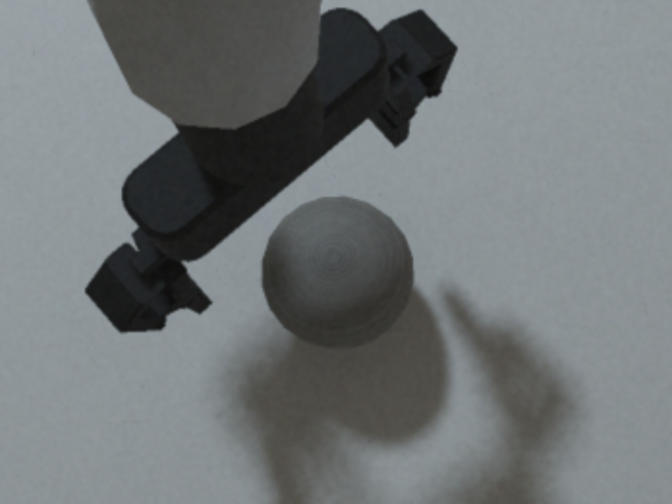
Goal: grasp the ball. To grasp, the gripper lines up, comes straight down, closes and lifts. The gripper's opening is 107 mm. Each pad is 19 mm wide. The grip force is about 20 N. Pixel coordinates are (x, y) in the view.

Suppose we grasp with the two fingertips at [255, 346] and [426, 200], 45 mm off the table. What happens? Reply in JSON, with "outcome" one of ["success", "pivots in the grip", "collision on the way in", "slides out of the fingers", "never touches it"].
{"outcome": "success"}
